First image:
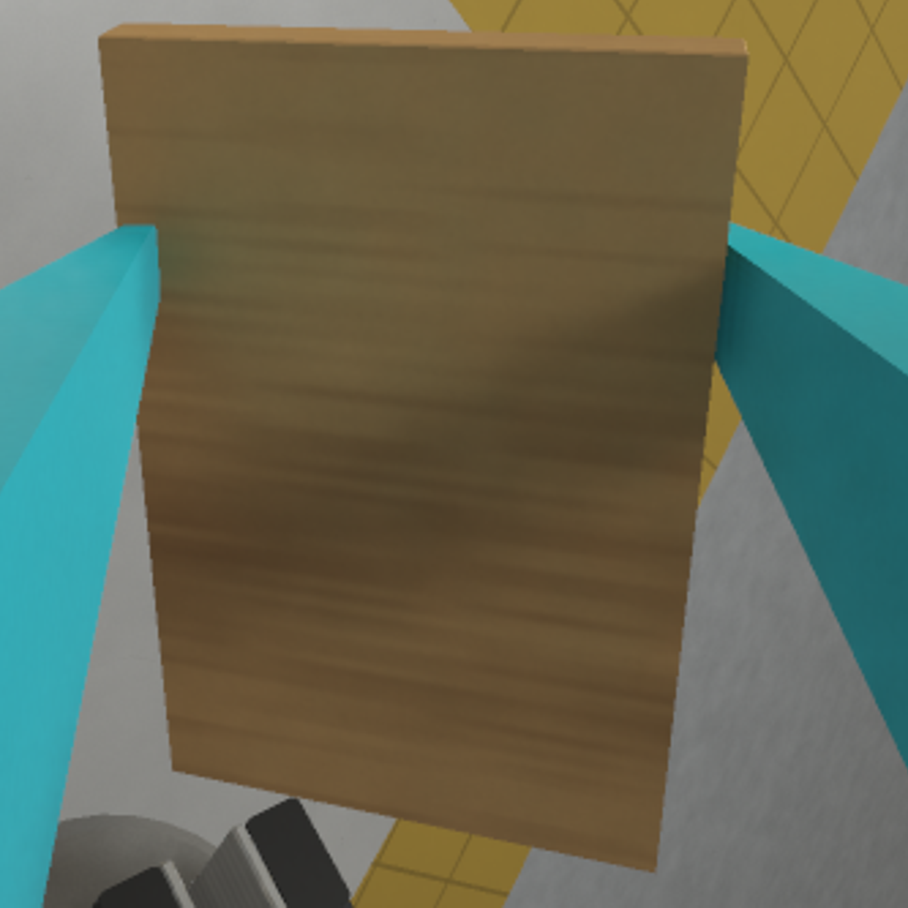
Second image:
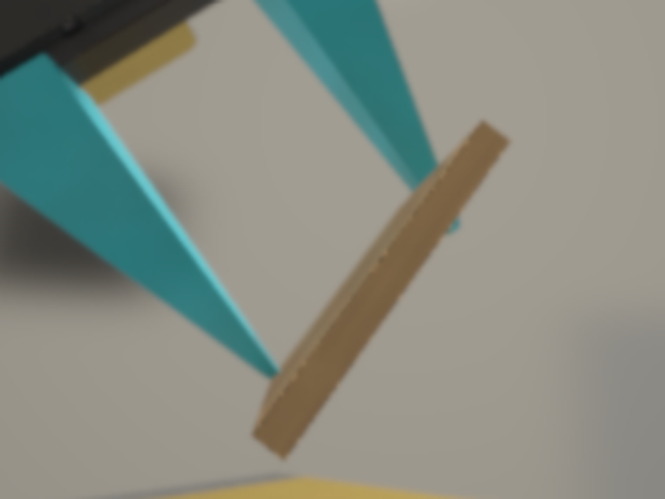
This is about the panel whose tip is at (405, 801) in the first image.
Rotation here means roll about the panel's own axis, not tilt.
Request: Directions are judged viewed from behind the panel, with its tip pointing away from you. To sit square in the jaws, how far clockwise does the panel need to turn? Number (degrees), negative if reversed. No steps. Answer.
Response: -15
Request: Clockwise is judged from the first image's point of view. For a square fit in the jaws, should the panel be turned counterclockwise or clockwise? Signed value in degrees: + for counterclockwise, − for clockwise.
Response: +15
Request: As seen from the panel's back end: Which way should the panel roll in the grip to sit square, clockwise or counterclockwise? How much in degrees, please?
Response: counterclockwise, 15°
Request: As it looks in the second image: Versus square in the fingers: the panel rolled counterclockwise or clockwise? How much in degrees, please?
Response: counterclockwise, 15°
